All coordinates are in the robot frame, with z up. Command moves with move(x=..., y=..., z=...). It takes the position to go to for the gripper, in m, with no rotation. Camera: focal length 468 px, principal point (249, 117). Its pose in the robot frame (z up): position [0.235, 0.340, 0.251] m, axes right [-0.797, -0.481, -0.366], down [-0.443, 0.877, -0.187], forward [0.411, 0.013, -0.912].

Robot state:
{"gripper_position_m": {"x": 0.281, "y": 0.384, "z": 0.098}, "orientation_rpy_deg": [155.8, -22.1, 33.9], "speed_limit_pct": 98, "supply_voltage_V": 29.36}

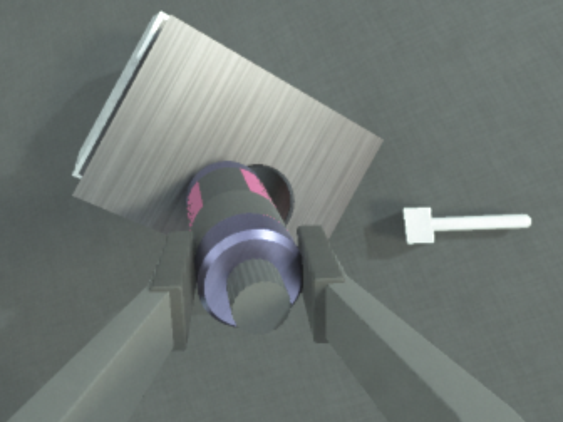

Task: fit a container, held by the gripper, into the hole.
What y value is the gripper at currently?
0.384
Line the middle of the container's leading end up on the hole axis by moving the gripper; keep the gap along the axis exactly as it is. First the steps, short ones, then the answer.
Now at {"x": 0.281, "y": 0.384, "z": 0.098}
Move by {"x": -0.011, "y": -0.001, "z": -0.010}
x: 0.281 - 0.011 = 0.270
y: 0.384 - 0.001 = 0.383
z: 0.098 - 0.010 = 0.088
Answer: move(x=0.270, y=0.383, z=0.088)
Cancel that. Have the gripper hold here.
move(x=0.281, y=0.384, z=0.098)
